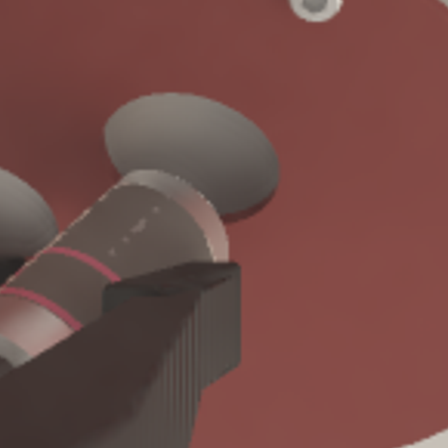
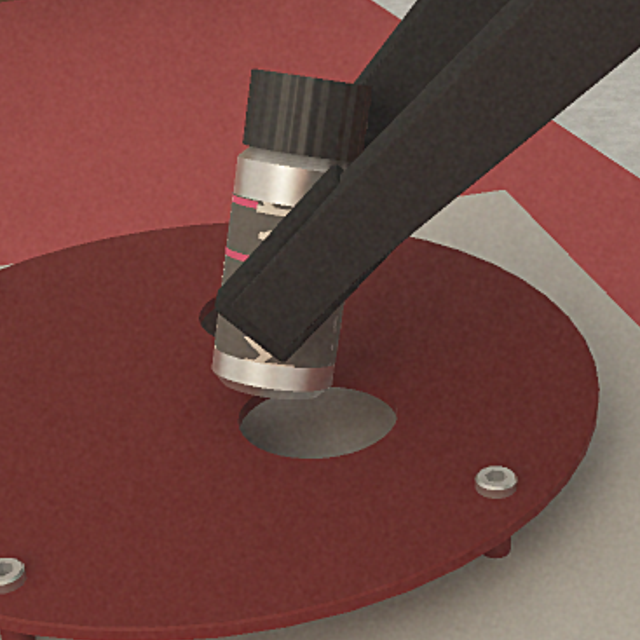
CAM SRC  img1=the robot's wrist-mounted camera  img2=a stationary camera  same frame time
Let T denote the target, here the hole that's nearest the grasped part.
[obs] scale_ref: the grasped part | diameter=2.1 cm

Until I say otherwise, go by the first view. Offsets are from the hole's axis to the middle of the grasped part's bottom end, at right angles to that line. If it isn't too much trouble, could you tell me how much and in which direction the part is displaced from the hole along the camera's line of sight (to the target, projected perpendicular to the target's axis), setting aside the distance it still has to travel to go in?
9 mm away from the camera

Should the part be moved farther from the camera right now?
No

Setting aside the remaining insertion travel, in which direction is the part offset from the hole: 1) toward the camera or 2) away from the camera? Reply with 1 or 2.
2

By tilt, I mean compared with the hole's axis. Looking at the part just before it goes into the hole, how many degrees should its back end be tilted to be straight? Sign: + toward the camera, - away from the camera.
-2°

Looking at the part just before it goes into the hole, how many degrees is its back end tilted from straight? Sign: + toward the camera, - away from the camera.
+2°

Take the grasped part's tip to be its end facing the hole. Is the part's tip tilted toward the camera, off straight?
No.

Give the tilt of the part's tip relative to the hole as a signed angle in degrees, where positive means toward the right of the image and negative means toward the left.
+21°

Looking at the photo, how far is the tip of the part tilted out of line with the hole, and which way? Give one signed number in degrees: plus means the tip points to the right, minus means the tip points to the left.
21°
